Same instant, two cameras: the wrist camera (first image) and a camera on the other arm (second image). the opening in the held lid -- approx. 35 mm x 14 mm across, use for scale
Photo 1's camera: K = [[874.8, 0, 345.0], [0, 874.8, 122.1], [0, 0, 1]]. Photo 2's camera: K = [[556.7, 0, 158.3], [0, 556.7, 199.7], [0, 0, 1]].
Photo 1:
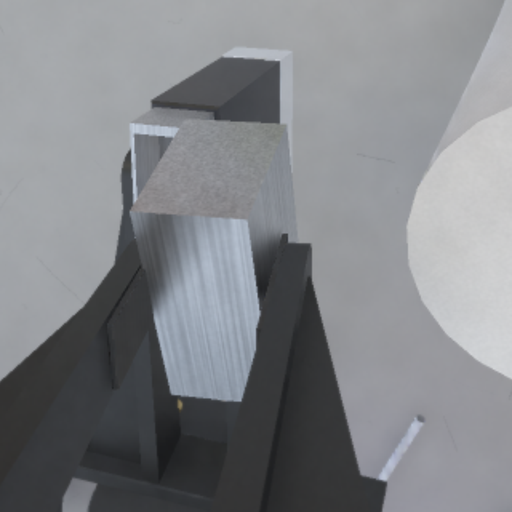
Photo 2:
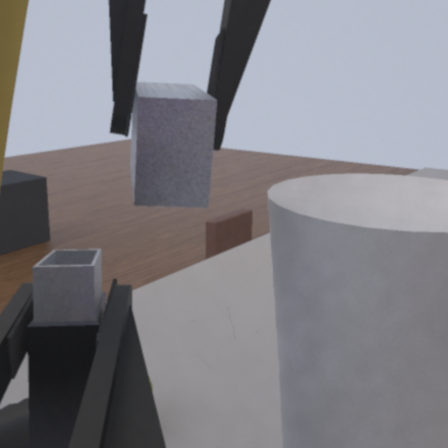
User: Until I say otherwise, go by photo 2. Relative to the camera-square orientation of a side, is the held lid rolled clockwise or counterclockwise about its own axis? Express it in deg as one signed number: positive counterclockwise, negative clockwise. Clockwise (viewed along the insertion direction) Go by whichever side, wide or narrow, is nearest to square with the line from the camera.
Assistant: 5.5
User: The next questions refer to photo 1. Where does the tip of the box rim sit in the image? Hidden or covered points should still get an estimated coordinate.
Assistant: (163, 206)
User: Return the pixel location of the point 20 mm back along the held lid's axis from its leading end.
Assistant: (215, 292)
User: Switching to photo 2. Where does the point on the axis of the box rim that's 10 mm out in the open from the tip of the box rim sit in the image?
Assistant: (70, 216)
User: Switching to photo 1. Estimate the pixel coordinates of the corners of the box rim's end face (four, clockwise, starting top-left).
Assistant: (129, 123), (191, 129), (196, 286), (137, 279)
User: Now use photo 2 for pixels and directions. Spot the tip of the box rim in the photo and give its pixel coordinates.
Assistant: (71, 256)
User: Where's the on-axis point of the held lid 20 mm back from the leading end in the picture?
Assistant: (168, 109)
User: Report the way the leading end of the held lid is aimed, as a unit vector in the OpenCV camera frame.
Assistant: [-0.05, 0.96, 0.29]
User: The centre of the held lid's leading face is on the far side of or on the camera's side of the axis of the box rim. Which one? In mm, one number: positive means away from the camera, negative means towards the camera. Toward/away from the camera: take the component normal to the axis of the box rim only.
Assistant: 8.2
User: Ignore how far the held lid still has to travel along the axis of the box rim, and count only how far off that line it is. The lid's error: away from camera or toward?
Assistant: Away from the camera.
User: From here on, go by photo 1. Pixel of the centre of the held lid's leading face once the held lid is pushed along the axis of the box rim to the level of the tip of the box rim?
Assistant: (277, 178)
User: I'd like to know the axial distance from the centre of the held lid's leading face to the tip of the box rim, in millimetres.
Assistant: 17.2 mm
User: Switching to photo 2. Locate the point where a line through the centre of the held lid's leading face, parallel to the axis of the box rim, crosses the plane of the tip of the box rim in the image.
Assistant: (165, 251)
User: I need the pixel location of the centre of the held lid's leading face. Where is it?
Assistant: (164, 185)
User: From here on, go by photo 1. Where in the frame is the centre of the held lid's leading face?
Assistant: (248, 212)
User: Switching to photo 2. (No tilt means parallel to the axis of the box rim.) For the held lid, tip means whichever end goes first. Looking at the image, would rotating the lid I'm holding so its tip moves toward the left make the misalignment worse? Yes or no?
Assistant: Yes
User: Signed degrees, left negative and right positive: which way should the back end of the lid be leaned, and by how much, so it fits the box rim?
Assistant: -2.7°
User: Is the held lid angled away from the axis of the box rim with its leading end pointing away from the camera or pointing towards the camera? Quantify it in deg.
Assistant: Away, 15.7 degrees
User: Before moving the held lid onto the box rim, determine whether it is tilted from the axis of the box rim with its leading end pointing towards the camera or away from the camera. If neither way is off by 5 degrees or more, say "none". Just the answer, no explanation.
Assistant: Away
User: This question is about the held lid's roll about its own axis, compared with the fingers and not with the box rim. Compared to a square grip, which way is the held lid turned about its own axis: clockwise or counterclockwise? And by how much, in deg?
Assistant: Counterclockwise, 2.3 degrees
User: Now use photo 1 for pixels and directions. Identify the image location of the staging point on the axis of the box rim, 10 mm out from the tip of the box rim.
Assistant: (142, 226)
